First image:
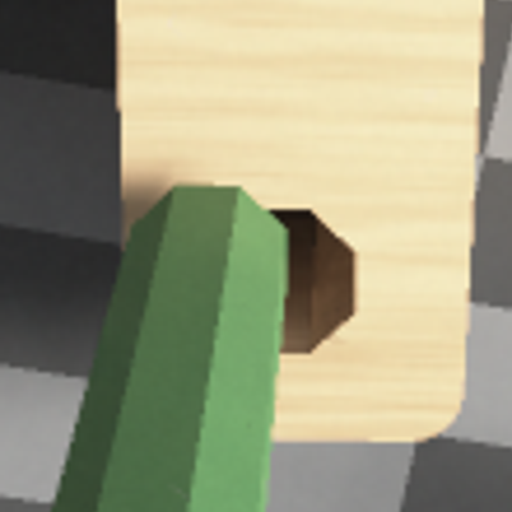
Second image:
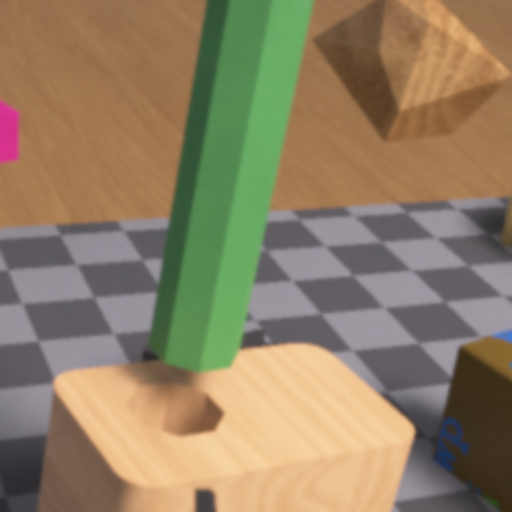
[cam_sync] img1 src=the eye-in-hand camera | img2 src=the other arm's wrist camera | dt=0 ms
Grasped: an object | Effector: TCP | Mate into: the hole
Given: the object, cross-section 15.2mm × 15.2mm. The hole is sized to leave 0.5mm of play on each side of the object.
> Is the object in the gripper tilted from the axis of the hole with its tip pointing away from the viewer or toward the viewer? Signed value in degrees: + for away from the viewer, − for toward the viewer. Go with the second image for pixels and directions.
0
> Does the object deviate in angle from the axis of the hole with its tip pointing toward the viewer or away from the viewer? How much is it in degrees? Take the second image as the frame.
0°
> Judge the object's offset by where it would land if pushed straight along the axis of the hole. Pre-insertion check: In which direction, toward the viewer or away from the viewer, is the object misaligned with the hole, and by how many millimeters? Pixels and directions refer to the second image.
Away from the viewer, 8.7 mm
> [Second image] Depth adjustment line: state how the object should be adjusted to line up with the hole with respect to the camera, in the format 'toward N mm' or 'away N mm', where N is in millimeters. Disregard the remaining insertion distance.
toward 8.7 mm
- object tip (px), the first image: (209, 257)
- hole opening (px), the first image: (277, 282)
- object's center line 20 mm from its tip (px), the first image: (194, 339)
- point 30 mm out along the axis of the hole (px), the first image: (265, 410)
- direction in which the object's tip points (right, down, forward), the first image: [0.00, -0.43, 0.90]
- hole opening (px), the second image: (175, 408)
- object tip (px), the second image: (193, 349)
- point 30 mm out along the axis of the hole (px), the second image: (205, 252)
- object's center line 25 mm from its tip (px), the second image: (218, 219)
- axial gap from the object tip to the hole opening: 7.6 mm
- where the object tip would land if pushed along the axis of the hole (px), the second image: (186, 385)
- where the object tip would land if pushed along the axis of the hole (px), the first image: (214, 229)
